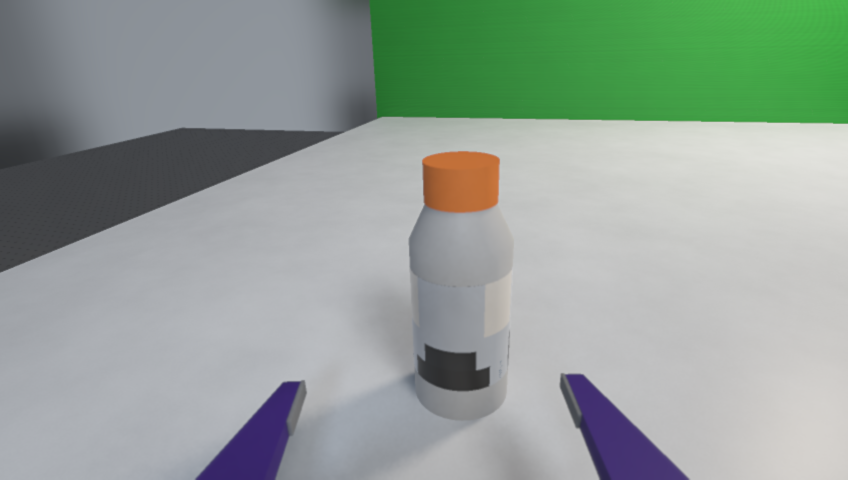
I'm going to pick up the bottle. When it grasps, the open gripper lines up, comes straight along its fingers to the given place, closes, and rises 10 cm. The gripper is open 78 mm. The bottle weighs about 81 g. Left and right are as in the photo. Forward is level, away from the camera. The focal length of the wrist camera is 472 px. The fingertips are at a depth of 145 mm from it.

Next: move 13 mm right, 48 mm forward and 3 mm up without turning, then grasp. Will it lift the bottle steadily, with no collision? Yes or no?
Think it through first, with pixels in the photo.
Open fingertips: (364, 297) and (560, 292)
Their height above the table: 49 mm
Way in: clear.
The fingers overlap it by 17 mm from their tips.
Width at the pads: 39 mm
Once gripped, the pads press on it about 10° from head-on.
Weight: about 81 g
Center of mass: (460, 297)
The pads can hold that.
Answer: Yes

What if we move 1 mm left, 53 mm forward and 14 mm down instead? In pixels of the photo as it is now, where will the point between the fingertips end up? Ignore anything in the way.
(429, 326)

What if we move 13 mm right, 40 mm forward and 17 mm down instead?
(464, 347)

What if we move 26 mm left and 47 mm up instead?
(332, 243)

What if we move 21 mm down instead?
(434, 435)
